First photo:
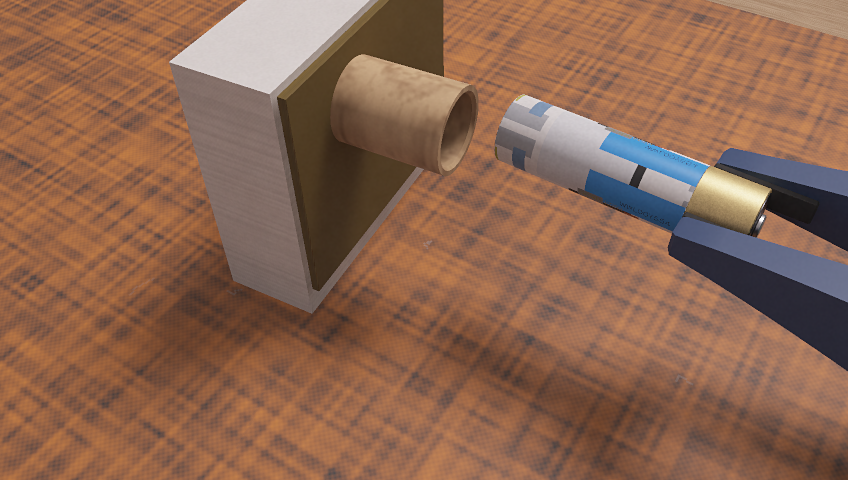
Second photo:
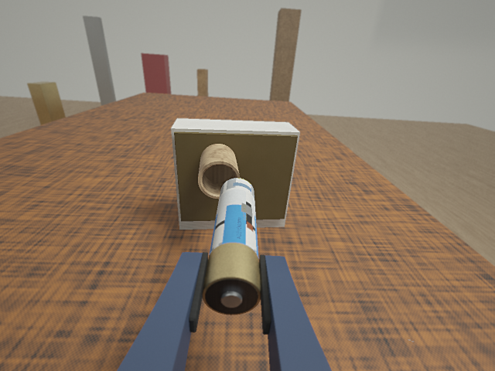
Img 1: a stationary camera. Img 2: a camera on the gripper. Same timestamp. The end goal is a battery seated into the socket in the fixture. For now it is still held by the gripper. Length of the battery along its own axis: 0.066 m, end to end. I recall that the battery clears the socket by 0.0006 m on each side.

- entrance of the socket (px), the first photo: (458, 131)
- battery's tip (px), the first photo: (511, 127)
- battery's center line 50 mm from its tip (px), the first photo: (693, 201)
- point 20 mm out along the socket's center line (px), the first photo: (531, 153)
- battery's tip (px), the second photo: (237, 192)
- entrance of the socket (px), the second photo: (219, 180)
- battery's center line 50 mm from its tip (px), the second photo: (233, 261)
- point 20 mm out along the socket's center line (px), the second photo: (220, 198)
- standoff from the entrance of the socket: 0.011 m
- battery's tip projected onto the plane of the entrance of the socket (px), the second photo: (235, 183)
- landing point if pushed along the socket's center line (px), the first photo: (474, 116)
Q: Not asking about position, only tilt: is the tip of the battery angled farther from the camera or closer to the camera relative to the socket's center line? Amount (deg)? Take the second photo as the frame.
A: closer, 0.1°
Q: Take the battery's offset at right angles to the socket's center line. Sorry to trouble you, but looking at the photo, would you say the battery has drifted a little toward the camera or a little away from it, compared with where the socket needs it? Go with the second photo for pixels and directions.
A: away
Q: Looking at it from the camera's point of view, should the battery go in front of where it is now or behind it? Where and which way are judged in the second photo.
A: front
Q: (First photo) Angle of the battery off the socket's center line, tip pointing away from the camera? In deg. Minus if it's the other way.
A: 4.3
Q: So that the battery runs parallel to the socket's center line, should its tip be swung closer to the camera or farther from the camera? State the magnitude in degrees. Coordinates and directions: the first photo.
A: closer, 4.3°
